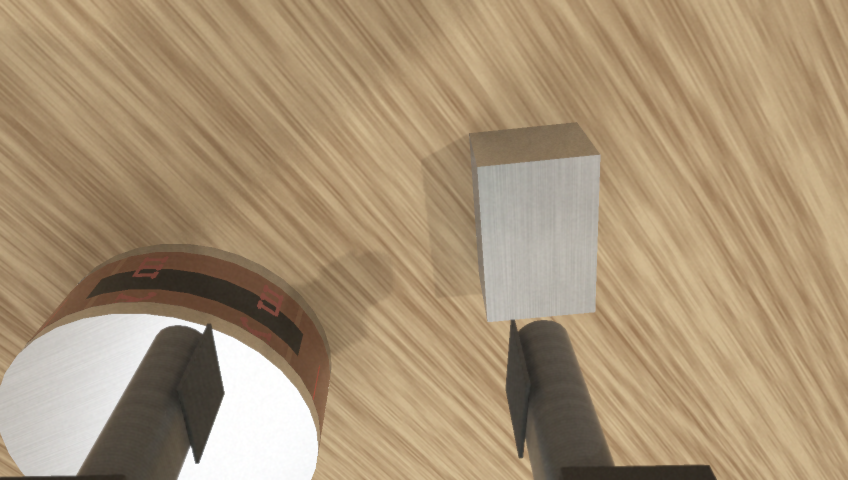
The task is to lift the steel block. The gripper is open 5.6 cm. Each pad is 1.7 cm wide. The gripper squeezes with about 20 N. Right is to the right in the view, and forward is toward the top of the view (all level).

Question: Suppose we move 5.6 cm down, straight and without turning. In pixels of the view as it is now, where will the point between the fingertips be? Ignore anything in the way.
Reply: [376, 225]

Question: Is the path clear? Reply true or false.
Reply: false
